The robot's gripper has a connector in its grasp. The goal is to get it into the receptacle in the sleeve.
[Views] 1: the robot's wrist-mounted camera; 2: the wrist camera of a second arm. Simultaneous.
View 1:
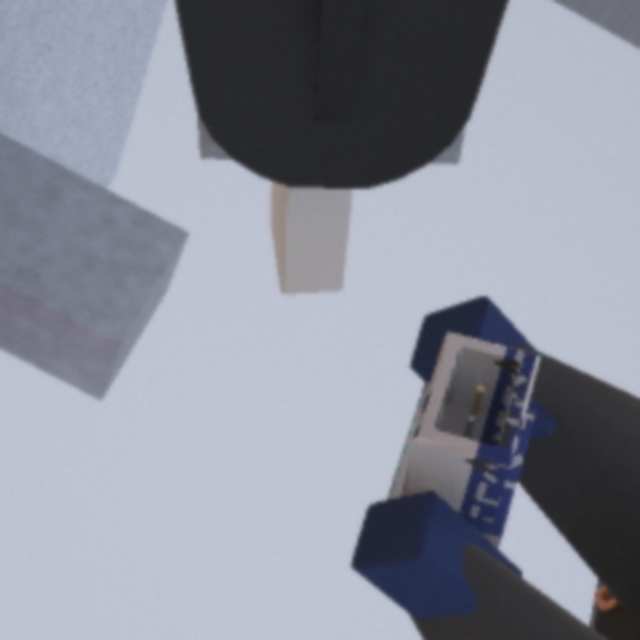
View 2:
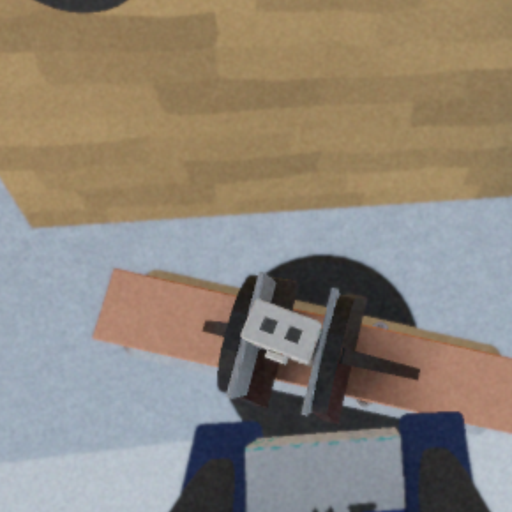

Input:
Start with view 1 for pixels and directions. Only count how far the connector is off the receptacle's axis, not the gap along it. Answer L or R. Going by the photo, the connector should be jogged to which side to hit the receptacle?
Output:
R
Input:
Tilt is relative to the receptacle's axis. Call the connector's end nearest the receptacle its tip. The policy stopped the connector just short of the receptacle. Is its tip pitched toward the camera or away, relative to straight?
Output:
Its tip is pitched toward the camera.
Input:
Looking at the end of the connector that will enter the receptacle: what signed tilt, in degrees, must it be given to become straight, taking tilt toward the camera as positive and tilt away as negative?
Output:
-3°
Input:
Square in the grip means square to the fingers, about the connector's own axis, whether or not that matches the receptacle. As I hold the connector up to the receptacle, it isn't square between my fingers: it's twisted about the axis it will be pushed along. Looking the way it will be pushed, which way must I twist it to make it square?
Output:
Clockwise
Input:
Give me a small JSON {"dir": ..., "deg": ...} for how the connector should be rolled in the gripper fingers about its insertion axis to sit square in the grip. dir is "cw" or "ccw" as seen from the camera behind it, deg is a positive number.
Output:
{"dir": "cw", "deg": 7}
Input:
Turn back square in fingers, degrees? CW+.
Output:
+7°
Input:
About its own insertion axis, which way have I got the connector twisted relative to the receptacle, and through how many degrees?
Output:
Counterclockwise, through 24 degrees.
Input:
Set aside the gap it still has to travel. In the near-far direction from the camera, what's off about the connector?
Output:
It's too far from the camera.
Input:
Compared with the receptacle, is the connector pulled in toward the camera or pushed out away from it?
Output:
Pushed out
